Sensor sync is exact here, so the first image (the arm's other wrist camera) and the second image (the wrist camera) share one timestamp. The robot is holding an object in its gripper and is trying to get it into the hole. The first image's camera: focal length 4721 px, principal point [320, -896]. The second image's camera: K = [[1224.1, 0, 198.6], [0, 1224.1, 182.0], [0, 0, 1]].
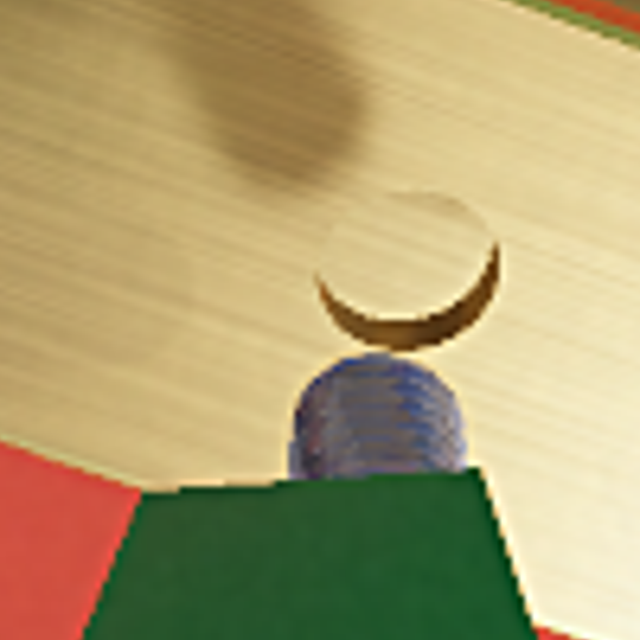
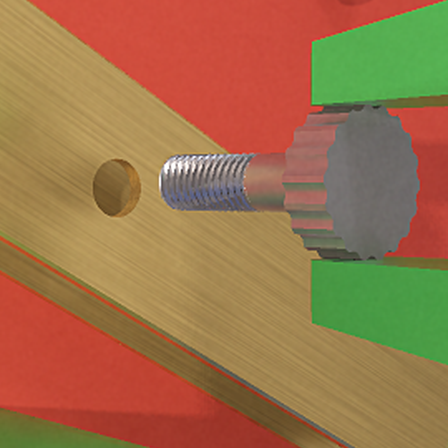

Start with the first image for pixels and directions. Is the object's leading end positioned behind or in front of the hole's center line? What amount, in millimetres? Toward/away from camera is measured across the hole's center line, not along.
Behind, 0.4 mm
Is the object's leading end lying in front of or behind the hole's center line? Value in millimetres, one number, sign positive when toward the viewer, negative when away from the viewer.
-0.4
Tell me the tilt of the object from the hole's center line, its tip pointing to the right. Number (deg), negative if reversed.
6
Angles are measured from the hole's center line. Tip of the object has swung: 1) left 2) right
2
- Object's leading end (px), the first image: [377, 424]
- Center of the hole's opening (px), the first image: [408, 271]
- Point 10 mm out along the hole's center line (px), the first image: [441, 432]
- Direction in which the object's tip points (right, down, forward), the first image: [0.01, -0.30, 0.95]
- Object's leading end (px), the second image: [177, 182]
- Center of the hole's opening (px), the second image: [117, 188]
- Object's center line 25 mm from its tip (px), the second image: [364, 182]
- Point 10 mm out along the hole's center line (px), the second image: [172, 187]
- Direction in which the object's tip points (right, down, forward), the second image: [-0.70, 0.00, 0.71]
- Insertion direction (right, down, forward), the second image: [-0.63, 0.01, 0.78]
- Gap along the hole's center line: 8.3 mm
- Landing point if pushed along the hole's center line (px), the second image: [131, 183]
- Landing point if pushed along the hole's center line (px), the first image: [353, 291]
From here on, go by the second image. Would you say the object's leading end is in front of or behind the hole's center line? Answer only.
Behind
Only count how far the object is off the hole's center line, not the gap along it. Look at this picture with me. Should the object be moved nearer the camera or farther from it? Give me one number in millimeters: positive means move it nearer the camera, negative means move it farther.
+2.0 mm
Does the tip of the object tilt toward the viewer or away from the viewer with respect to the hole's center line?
Toward
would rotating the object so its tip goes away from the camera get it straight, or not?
yes
